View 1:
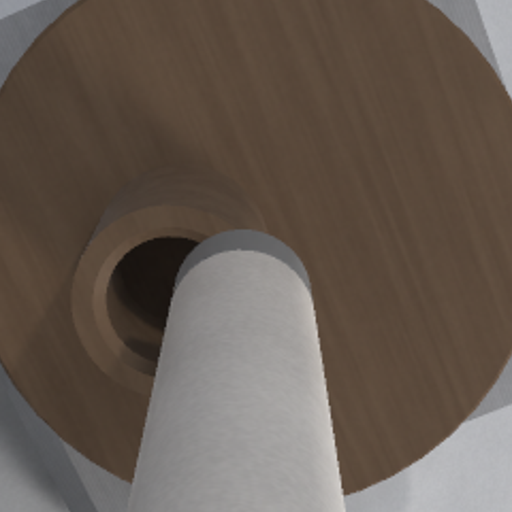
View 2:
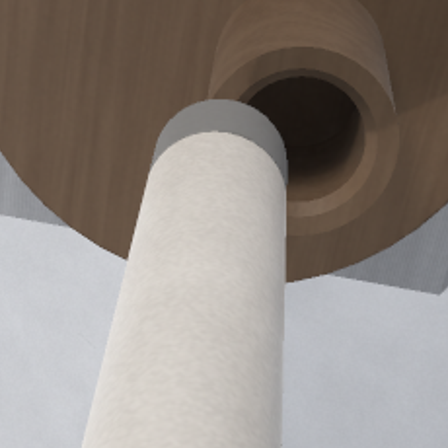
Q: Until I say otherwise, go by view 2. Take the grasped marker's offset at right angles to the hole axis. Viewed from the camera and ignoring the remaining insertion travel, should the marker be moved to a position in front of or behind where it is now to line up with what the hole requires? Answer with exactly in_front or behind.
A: behind

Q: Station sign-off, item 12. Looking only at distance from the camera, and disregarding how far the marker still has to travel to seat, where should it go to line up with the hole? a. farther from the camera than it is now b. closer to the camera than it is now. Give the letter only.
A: a

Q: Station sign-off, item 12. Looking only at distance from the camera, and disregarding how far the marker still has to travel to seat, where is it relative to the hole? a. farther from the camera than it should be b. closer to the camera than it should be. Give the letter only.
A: b

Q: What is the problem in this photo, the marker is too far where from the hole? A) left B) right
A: A
